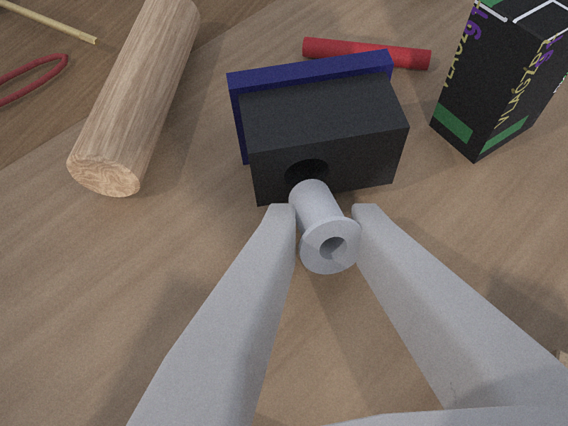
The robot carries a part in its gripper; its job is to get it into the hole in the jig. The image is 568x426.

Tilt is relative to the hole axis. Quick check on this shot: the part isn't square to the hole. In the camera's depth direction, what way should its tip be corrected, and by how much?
Toward the camera, 24°
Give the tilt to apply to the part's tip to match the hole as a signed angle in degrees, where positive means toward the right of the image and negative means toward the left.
+6°
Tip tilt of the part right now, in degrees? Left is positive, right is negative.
+6°
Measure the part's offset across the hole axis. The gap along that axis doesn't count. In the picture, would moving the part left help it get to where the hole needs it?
No
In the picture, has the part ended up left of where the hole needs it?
Yes
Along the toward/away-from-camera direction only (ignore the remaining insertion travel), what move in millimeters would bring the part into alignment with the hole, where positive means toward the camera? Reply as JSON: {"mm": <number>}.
{"mm": 6.6}
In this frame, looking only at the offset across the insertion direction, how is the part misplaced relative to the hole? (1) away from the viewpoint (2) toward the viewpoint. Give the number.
1
